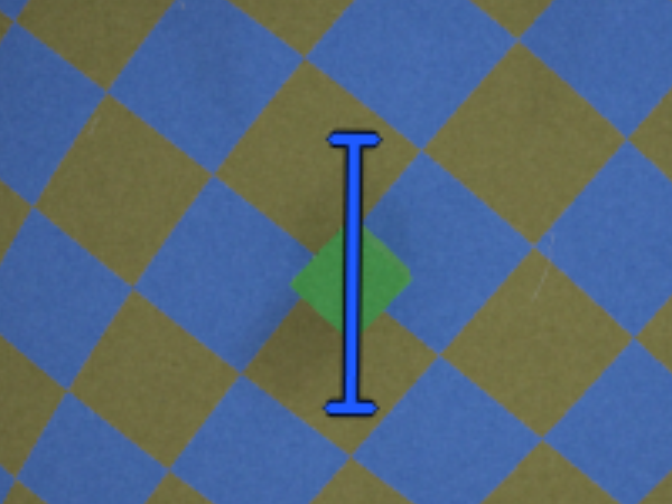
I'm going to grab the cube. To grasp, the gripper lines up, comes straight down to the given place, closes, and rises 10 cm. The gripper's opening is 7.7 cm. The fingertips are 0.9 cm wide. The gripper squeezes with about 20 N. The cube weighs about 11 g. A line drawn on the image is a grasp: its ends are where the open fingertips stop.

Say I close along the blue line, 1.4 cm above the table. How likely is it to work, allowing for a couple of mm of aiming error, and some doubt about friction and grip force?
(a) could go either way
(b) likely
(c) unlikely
b
